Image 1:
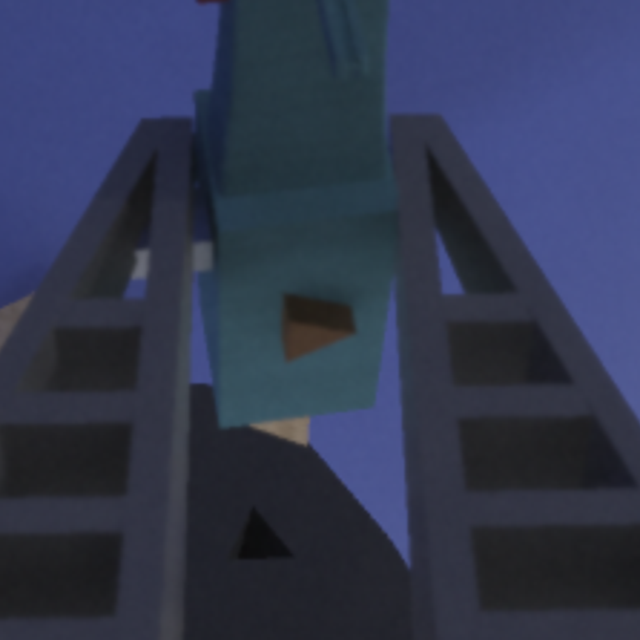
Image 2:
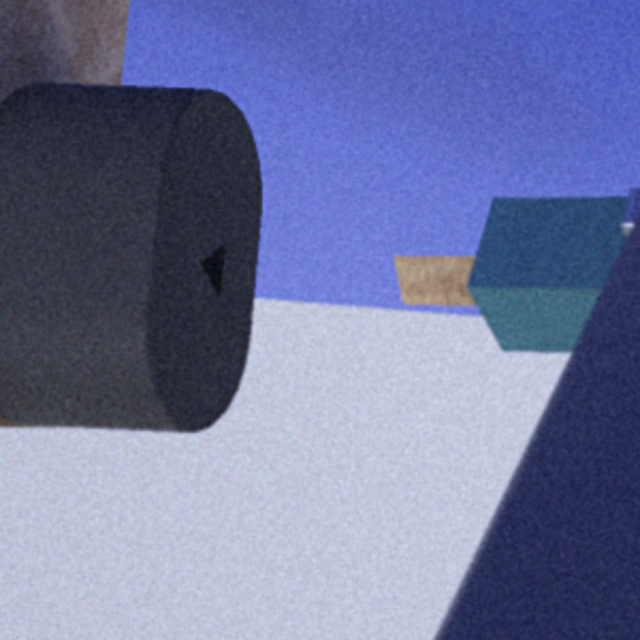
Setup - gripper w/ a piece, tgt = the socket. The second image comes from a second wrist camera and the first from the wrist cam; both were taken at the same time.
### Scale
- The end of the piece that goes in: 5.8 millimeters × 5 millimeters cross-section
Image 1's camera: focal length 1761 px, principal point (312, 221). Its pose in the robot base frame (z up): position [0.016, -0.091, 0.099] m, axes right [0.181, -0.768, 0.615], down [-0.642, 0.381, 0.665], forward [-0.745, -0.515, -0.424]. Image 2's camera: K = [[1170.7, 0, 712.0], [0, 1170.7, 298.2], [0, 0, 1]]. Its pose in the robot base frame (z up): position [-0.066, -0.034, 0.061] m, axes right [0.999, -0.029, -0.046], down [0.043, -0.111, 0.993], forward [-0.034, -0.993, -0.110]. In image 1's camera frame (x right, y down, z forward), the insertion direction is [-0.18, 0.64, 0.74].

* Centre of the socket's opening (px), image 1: (258, 540)
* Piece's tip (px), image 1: (281, 419)
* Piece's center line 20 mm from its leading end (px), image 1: (288, 289)
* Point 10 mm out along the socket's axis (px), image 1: (276, 483)
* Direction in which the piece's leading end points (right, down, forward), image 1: [-0.04, 0.57, 0.82]
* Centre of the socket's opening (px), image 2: (215, 268)
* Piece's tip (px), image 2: (403, 274)
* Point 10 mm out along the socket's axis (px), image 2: (305, 272)
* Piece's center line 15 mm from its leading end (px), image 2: (535, 275)
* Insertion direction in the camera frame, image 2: [-1.00, -0.04, 0.03]
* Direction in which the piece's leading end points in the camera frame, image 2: [-0.98, -0.02, 0.21]
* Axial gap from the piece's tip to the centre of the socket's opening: 21.4 mm
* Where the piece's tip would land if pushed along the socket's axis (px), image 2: (208, 265)
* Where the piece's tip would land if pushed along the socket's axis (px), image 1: (242, 550)
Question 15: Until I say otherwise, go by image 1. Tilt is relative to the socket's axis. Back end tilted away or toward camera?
toward
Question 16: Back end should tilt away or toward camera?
away
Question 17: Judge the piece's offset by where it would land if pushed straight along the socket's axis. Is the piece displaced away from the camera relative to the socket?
No
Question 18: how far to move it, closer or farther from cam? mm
farther, 1.4 mm
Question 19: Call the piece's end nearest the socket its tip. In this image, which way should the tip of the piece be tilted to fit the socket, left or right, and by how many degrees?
Left, 6 degrees
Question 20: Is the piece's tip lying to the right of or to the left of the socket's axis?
Left
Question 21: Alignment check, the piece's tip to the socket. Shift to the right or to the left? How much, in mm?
Right, 1.1 mm
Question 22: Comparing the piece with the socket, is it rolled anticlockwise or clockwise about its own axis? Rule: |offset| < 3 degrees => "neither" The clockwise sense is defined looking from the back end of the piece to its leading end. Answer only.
Clockwise
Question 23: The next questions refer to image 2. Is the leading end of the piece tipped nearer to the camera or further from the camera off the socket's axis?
Further
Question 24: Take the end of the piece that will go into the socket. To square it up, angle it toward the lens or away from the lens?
Toward the lens
